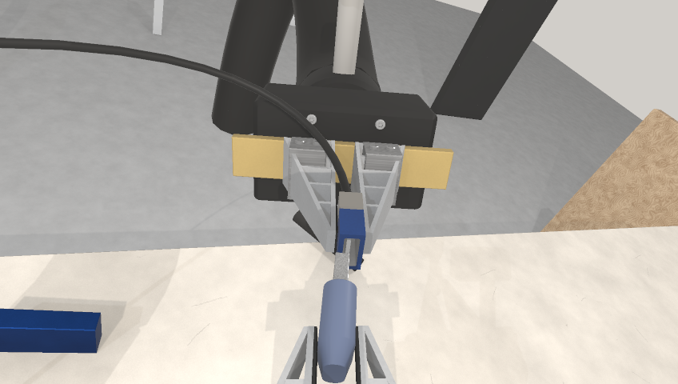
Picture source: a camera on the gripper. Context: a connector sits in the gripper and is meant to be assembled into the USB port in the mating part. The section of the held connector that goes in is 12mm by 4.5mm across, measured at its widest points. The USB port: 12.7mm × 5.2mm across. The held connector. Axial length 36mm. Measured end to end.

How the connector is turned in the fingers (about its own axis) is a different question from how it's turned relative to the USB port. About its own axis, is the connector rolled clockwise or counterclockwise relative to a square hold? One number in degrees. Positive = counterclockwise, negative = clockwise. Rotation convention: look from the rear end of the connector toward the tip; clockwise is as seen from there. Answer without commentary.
-4

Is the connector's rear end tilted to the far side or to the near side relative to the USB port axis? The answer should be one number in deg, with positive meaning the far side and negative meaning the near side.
+6

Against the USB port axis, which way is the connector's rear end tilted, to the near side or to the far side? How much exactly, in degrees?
far side, 6°

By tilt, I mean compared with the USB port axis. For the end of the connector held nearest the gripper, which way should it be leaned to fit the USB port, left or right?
right

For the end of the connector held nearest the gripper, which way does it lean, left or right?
left

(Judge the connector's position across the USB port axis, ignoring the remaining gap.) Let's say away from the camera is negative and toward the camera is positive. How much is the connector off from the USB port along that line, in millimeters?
-2.5 mm

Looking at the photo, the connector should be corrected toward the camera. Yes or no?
Yes
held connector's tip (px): x=341, y=263
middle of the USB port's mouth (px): x=350, y=252
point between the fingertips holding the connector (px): x=336, y=335
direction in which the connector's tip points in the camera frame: [0.05, -0.68, 0.73]
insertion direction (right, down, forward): [-0.01, -0.60, 0.80]
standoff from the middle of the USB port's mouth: 2.6 mm
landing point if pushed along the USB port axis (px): x=341, y=258
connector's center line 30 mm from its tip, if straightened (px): x=342, y=345
